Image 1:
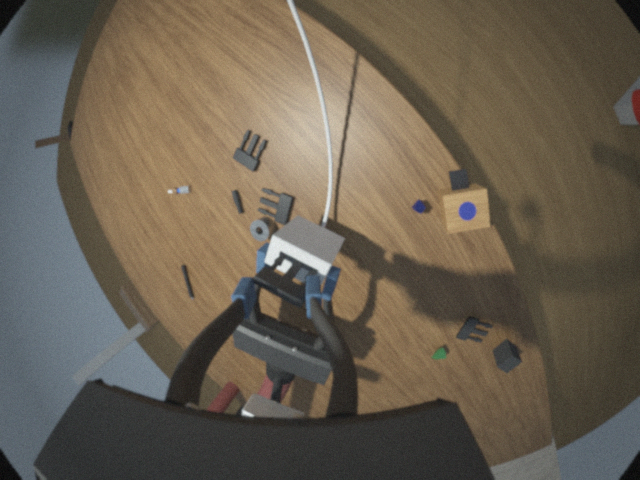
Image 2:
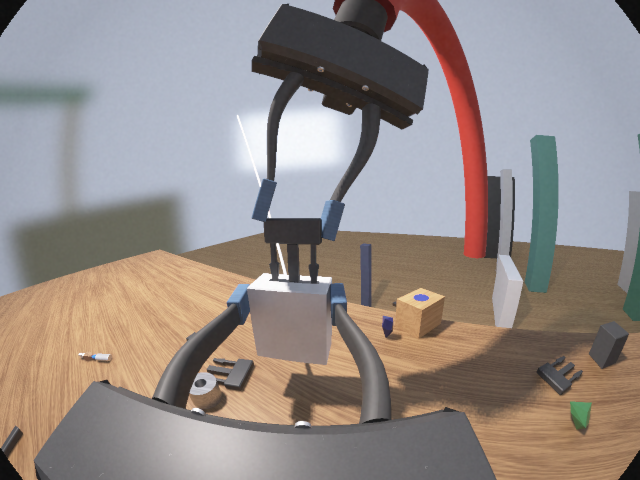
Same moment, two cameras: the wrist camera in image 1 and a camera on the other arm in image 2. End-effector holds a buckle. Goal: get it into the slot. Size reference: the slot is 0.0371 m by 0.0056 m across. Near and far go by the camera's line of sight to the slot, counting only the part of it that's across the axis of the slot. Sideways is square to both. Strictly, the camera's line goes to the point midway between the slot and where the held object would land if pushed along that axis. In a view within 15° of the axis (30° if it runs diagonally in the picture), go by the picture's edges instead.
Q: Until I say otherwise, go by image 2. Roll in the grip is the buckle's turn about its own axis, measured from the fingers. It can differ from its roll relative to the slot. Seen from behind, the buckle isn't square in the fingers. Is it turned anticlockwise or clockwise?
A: clockwise
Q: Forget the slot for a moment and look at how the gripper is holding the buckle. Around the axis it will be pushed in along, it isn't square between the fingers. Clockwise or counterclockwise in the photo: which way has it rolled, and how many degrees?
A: clockwise, 23 degrees
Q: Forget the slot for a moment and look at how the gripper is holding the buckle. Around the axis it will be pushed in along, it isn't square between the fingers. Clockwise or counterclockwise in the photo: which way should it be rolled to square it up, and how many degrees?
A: counterclockwise, 23 degrees
